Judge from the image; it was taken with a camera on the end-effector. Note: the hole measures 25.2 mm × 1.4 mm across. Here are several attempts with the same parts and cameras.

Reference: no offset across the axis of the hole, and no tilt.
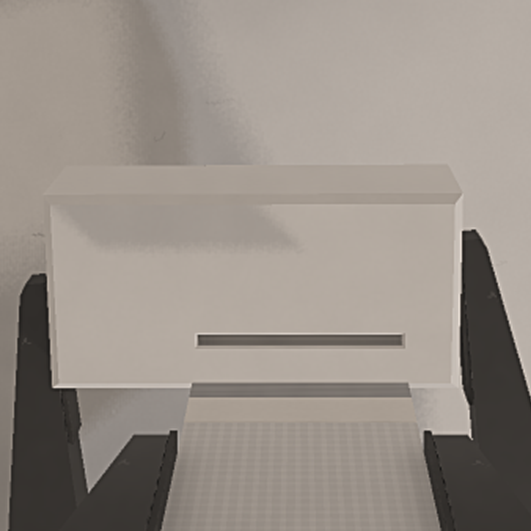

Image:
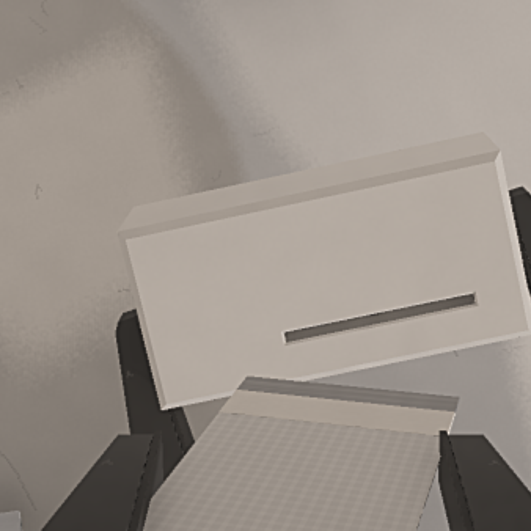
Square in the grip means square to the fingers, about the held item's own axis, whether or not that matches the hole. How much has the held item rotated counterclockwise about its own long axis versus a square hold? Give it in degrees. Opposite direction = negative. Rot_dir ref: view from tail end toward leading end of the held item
0

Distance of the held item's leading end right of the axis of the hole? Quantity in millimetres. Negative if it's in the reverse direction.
-4

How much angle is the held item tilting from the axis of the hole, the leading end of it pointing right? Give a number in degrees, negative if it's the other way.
14

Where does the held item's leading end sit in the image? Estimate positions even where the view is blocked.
[350, 387]

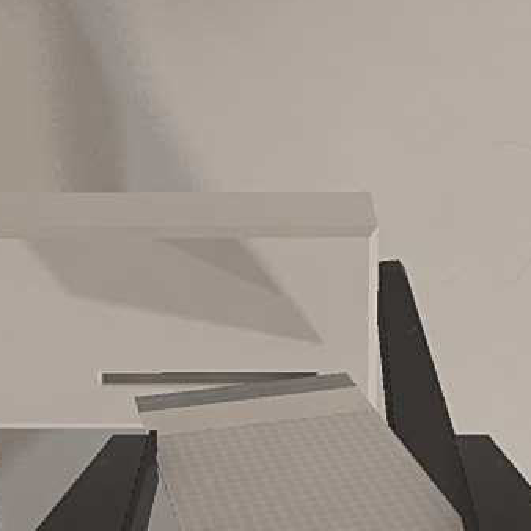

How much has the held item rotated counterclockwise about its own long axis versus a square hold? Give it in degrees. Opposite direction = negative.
0

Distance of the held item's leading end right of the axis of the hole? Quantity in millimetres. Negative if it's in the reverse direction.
4

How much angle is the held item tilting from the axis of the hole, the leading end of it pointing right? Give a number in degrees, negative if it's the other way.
-15

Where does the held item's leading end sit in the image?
[242, 386]

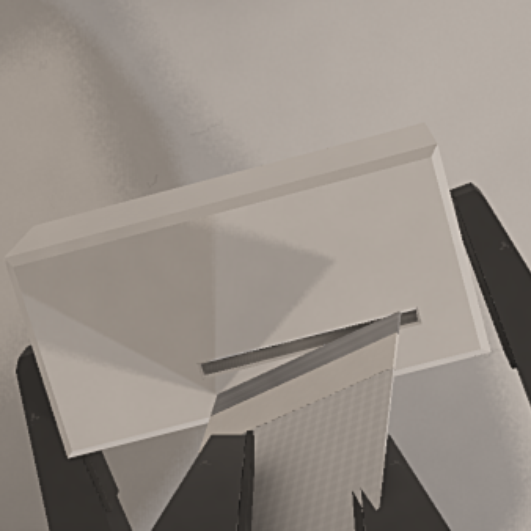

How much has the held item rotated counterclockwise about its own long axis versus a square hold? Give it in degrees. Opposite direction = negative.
33

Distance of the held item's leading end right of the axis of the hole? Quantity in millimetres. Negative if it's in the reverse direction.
0

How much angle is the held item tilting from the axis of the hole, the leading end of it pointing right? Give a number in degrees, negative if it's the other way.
7

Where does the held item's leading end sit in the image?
[306, 355]

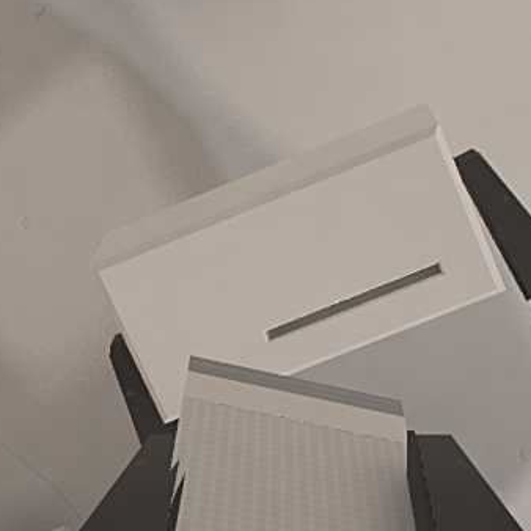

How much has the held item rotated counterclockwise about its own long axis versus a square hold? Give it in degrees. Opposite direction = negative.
-14

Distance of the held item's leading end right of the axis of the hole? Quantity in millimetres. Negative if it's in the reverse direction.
-8

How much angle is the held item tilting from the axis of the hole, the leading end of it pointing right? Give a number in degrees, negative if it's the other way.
-1

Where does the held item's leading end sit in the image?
[295, 379]

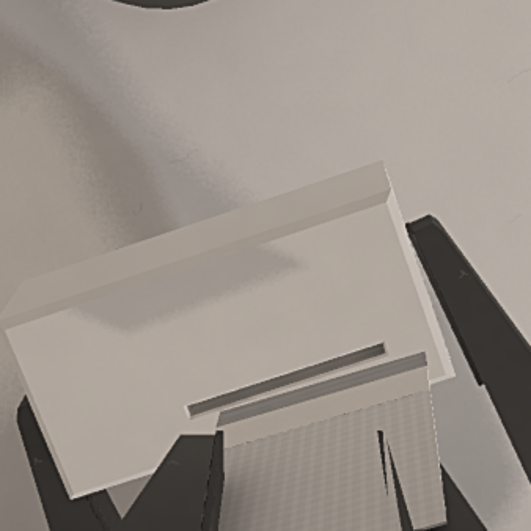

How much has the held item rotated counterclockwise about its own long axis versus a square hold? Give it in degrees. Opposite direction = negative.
19

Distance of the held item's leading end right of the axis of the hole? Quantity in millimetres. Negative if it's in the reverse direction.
4

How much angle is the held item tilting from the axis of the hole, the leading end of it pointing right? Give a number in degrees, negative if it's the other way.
3

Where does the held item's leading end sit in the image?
[321, 383]

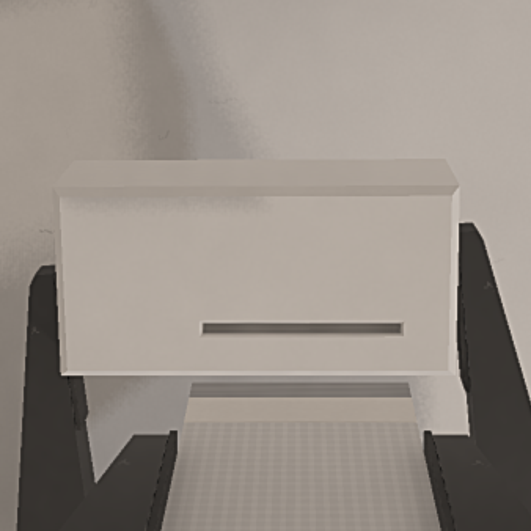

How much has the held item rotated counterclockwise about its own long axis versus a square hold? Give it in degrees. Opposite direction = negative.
0

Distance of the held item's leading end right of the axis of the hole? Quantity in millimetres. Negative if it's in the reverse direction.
0

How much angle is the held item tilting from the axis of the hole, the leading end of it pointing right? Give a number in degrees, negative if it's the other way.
0

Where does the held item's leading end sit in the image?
[300, 384]

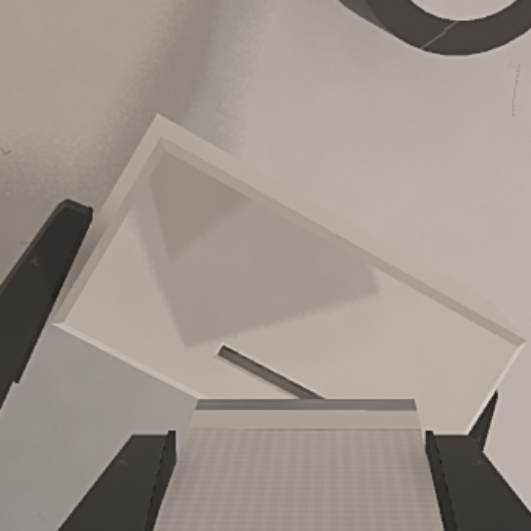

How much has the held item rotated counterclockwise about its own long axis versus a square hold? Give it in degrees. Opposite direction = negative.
0

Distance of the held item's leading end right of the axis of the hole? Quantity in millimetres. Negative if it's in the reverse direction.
-1

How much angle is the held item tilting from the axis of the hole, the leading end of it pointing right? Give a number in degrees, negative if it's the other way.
7

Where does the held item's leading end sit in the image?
[306, 400]
